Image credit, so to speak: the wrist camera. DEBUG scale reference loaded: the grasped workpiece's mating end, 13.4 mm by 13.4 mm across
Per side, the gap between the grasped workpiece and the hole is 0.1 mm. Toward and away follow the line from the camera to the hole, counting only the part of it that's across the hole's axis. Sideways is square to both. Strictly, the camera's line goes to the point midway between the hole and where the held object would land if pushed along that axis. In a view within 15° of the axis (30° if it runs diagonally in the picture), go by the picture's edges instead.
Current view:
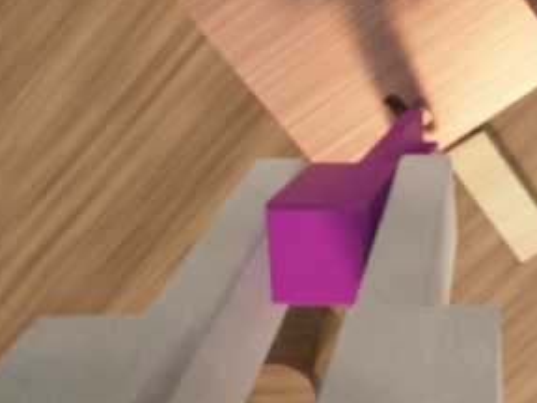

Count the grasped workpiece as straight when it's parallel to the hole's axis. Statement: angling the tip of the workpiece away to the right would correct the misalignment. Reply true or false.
false

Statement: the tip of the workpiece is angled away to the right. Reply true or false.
true

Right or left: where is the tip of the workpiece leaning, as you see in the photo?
right

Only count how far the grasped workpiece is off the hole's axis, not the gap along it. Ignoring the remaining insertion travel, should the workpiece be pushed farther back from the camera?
No.

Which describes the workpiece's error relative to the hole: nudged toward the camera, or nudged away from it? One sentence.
It's nudged away from the camera.

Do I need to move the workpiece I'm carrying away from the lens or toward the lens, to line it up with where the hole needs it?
I need to move it toward the lens.

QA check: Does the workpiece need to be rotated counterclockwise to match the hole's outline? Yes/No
Yes

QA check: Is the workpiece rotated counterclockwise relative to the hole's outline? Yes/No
No

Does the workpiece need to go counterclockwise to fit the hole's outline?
Yes

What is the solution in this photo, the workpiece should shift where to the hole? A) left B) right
A

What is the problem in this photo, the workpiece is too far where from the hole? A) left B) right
B

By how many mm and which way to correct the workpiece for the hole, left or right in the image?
5.7 mm left

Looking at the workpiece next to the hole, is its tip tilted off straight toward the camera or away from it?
Its tip is tilted off away from the camera.

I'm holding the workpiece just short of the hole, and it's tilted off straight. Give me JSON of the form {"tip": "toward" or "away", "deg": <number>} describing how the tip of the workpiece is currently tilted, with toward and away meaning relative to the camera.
{"tip": "away", "deg": 7}

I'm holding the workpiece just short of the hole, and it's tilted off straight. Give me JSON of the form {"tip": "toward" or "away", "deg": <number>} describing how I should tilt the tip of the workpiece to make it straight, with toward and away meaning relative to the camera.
{"tip": "toward", "deg": 7}
